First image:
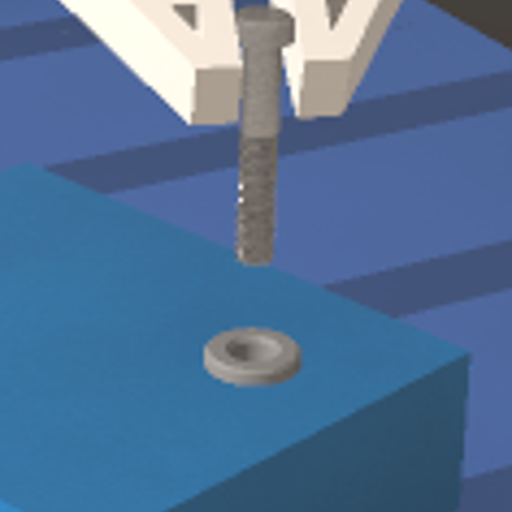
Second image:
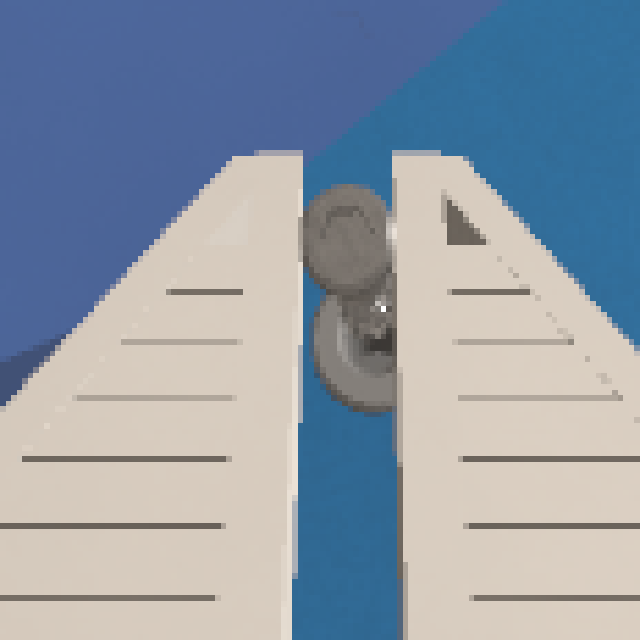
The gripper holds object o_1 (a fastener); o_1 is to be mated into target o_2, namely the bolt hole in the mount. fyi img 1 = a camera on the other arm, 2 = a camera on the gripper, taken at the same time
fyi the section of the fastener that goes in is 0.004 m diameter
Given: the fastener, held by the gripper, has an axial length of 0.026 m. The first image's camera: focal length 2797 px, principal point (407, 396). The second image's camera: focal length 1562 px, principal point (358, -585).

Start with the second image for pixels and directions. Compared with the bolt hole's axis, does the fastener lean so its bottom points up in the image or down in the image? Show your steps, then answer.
Bottom at (368, 312)
20 mm back along its center line: (352, 256)
If it were straight, that would be at (359, 234)
The difference has a component of 21.9 px down in the image
At about 16.54 px/mm, that's 21.9 / 16.54 = 1.3 mm
Its upper end leans asin(1.3 / 20) = 4° that way, so its bottom points up in the image
Final answer: up
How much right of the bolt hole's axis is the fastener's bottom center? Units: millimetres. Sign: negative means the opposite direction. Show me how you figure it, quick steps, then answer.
Bottom at (368, 312), bolt hole at (372, 336)
Gap along the axis ≈ 10.1 mm
Pushed straight in, it lands at (372, 344)
Its miss has a component of 0.3 px right
Scale that way ≈ 12.32 px/mm
Offset = 0.3 / 12.32 = 0.0 mm
Final answer: 0.0
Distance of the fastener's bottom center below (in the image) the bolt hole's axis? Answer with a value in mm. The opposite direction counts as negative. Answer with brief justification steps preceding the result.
Bottom at (368, 312), bolt hole at (372, 336)
Gap along the axis ≈ 10.1 mm
Pushed straight in, it lands at (372, 344)
Its miss has a component of 8.1 px down in the image
Scale that way ≈ 14.09 px/mm
Offset = 8.1 / 14.09 = 0.6 mm
Final answer: 0.6
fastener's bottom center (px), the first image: (254, 259)
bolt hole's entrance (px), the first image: (253, 348)
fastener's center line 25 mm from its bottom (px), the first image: (263, 24)
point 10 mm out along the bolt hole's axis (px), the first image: (255, 262)
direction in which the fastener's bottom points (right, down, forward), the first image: [-0.06, 0.91, 0.42]
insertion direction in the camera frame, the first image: [-0.05, 0.87, 0.48]
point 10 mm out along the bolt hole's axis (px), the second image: (368, 303)
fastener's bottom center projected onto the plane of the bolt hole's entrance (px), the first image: (252, 345)
